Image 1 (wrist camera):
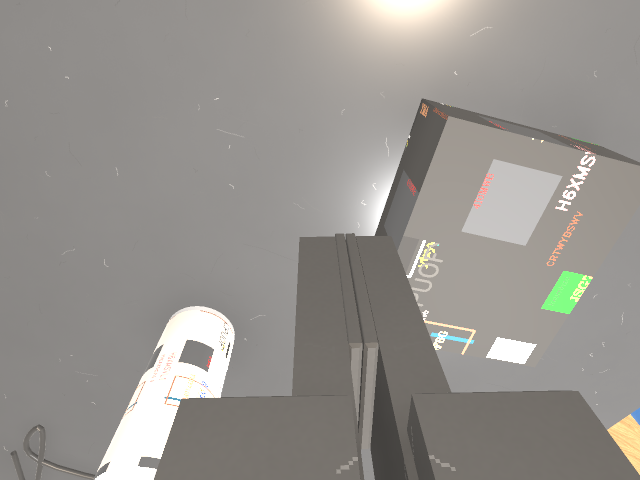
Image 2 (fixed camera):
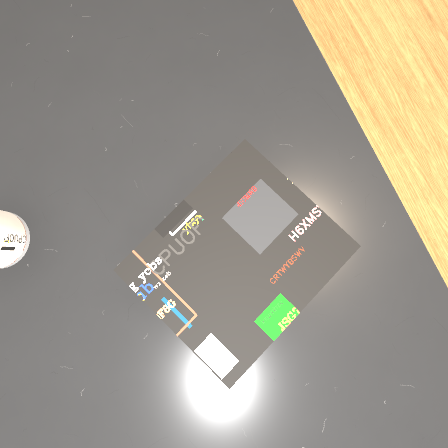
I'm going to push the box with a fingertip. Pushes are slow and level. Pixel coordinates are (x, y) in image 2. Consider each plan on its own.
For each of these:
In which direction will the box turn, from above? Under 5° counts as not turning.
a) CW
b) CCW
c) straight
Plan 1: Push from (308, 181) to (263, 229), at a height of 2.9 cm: c
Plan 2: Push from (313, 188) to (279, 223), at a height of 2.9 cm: c
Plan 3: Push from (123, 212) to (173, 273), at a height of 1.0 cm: b
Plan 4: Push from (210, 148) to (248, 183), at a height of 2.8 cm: a
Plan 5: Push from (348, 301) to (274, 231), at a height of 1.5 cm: b
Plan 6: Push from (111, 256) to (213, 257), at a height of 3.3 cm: b
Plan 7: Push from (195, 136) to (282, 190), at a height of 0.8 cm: a
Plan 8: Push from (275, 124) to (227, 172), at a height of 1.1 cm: b
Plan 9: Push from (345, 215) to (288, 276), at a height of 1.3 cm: a
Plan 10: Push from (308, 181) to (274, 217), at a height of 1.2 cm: c
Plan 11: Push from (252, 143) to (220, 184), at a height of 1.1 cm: b
